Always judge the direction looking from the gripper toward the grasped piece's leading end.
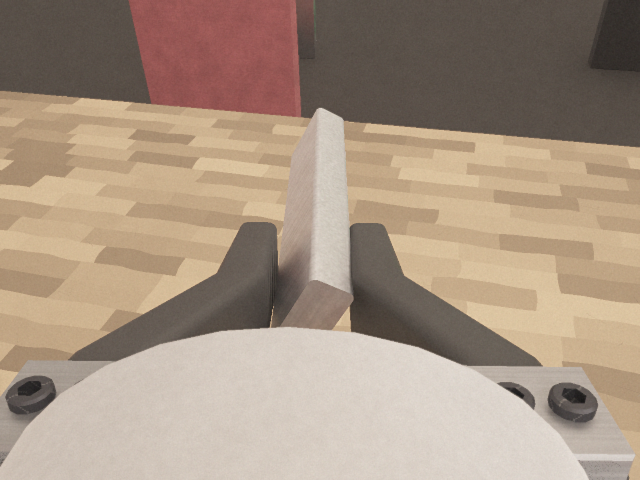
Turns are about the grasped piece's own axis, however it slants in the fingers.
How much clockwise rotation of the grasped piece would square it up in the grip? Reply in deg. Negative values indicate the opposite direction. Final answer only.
-27

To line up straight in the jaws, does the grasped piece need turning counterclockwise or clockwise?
Counterclockwise
